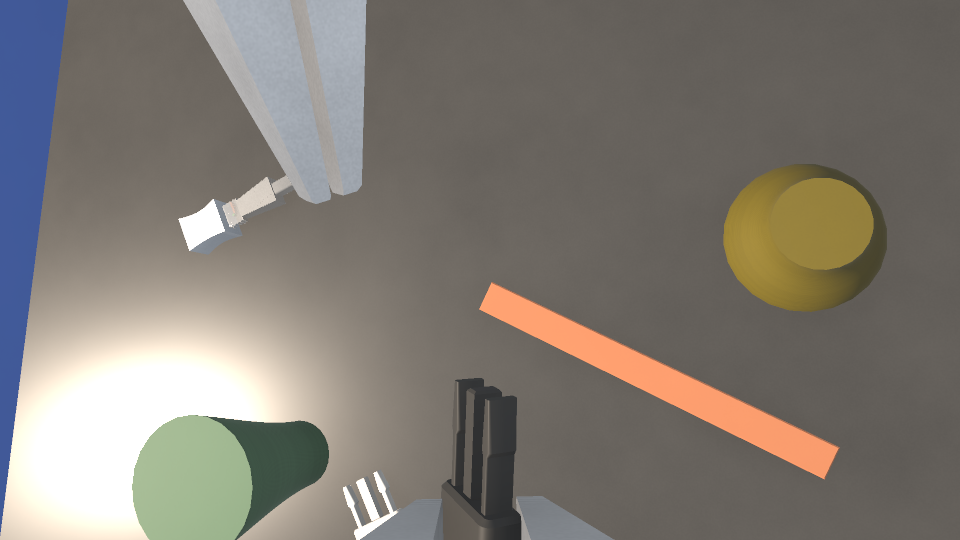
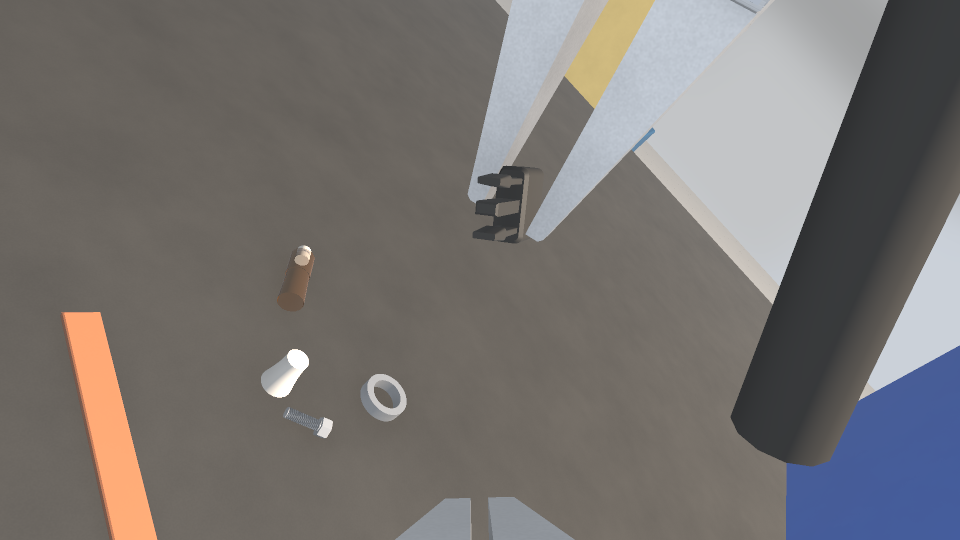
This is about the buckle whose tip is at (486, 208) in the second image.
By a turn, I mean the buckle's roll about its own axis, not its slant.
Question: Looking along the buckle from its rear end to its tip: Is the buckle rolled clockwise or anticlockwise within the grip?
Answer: Clockwise
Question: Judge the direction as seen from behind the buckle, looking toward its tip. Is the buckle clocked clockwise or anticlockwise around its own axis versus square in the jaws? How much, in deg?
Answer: Clockwise, 25°
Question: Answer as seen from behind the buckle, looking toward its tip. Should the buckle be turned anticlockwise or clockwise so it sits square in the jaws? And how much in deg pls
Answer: Anticlockwise, 25°
